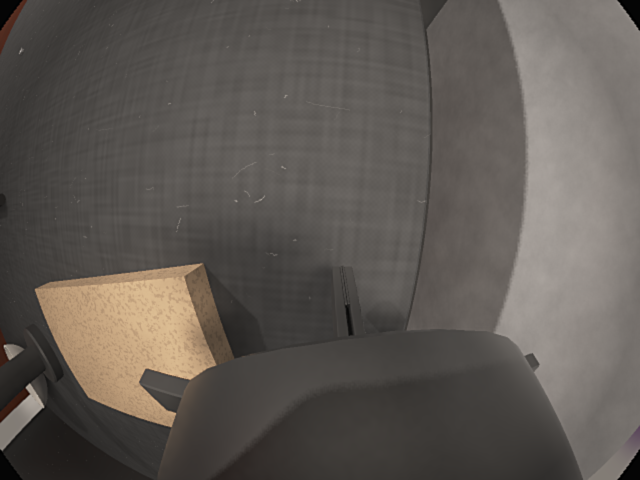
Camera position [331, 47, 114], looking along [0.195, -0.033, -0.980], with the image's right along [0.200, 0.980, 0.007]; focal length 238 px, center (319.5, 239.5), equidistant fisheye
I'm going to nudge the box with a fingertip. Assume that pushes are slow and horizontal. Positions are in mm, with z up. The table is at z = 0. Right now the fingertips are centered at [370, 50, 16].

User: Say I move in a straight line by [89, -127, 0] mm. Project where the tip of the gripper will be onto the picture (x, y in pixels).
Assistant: [189, 411]

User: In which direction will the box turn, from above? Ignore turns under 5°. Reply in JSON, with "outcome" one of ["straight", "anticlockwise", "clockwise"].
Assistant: {"outcome": "clockwise"}

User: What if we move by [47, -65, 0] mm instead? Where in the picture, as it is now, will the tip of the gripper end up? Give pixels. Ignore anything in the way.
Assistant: [239, 372]

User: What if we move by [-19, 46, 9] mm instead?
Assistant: [442, 221]
